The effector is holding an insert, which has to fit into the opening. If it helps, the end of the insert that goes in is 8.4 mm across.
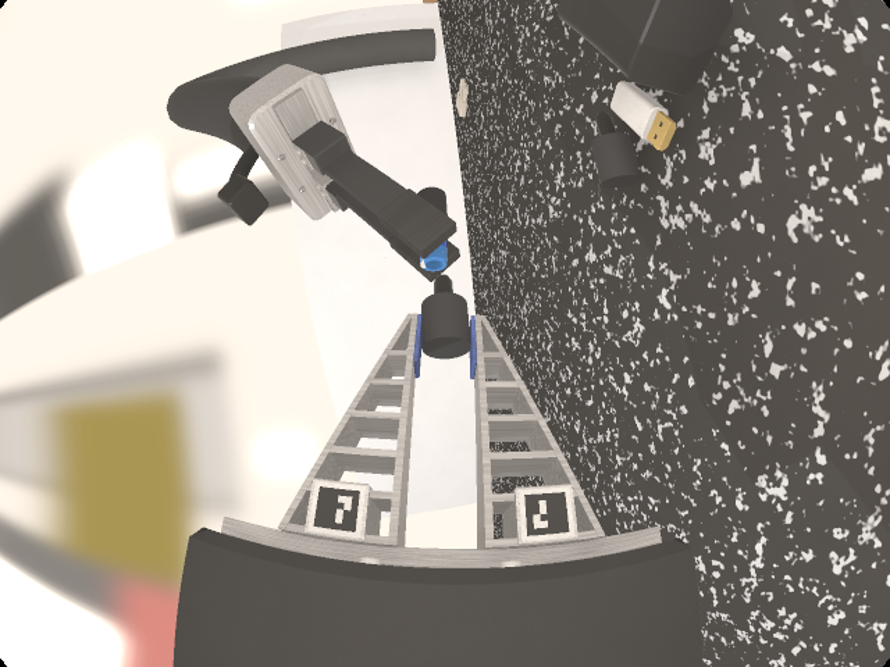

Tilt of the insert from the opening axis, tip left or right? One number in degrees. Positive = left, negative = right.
0
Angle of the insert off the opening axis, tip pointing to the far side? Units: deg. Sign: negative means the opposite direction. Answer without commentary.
11
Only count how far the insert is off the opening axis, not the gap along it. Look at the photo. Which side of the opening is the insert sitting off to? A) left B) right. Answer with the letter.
B
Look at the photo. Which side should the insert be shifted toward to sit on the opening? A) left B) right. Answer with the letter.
A
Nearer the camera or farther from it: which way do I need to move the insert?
Farther from it.
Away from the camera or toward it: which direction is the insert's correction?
Away from the camera.
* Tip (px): x=442, y=278
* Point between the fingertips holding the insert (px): x=446, y=324
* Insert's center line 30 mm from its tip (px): x=446, y=336
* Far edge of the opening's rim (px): x=434, y=269
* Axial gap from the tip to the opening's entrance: 12.1 mm
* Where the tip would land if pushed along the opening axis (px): x=441, y=255
